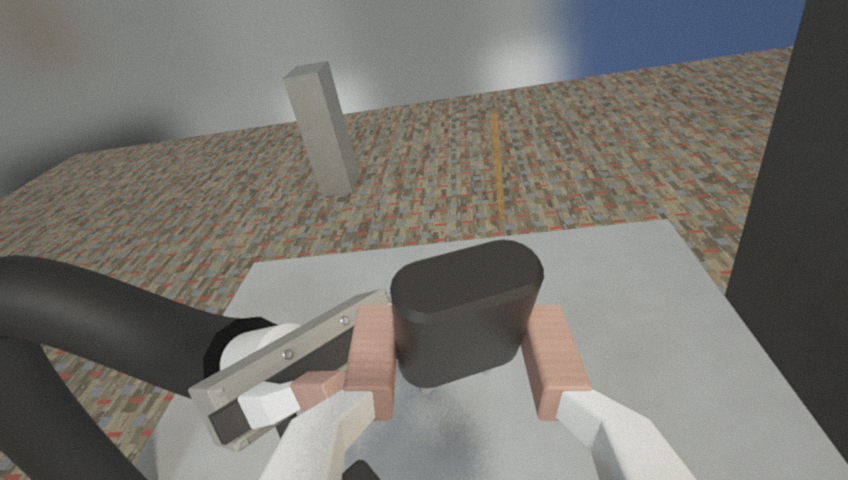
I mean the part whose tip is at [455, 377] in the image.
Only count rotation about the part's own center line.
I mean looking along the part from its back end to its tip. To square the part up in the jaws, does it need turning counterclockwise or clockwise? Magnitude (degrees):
18° clockwise
